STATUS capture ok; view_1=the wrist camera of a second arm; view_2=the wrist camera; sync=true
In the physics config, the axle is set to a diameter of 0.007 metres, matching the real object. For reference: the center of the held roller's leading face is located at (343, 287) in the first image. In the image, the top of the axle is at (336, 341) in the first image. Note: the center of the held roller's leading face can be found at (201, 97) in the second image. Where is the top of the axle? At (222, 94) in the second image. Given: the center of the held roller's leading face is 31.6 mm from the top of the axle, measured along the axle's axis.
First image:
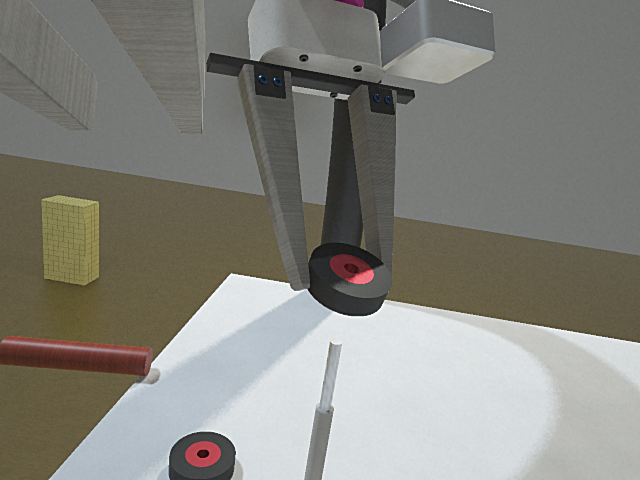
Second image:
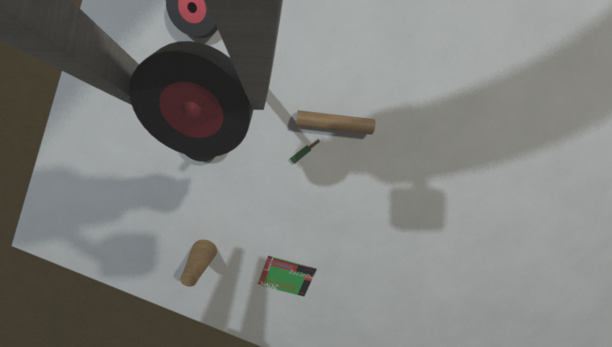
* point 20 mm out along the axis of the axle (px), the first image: (341, 308)
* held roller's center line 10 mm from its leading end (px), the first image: (349, 273)
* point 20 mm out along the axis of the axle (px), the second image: (210, 97)
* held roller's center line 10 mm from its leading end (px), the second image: (194, 107)
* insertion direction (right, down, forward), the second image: [-0.02, -0.36, 0.93]
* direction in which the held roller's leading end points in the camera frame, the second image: [-0.02, -0.65, 0.76]
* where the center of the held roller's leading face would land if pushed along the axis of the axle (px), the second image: (222, 91)
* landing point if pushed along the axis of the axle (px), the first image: (334, 340)
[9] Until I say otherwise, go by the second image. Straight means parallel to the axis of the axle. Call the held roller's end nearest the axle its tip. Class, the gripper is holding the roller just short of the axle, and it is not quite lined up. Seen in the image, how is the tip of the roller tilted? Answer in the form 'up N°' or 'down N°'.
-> up 19°
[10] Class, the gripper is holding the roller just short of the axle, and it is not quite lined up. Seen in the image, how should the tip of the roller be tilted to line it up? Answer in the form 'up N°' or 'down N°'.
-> down 19°
